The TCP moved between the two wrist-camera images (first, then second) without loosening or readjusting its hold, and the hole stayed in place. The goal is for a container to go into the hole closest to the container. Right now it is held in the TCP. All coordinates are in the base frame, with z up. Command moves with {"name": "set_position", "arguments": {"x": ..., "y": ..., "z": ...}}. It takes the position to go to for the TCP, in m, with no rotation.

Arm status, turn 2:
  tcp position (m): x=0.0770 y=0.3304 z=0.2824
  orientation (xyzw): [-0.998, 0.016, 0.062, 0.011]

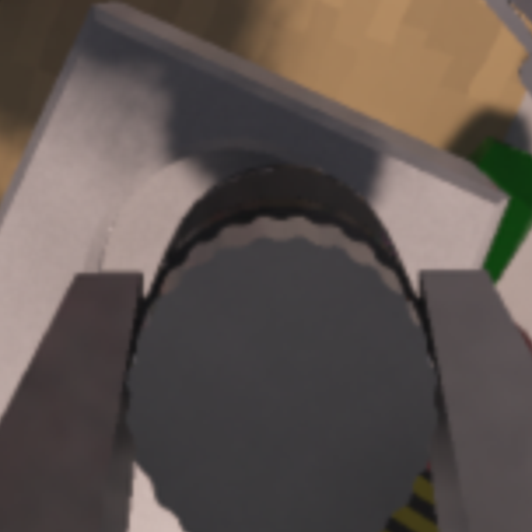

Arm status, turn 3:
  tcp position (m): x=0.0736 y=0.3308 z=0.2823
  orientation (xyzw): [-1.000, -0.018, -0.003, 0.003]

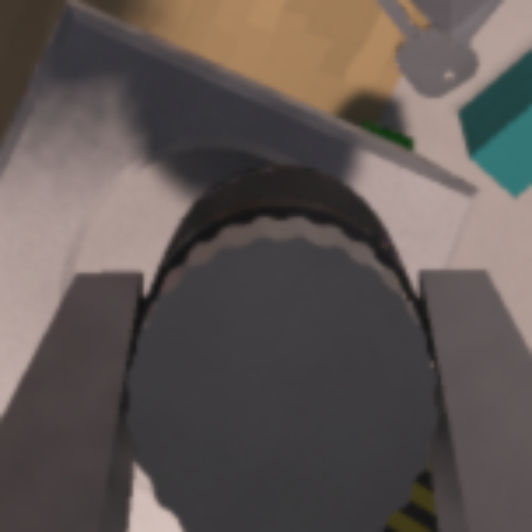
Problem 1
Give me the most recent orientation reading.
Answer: [-1.000, -0.018, -0.003, 0.003]
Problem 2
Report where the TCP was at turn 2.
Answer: x=0.0770 y=0.3304 z=0.2824
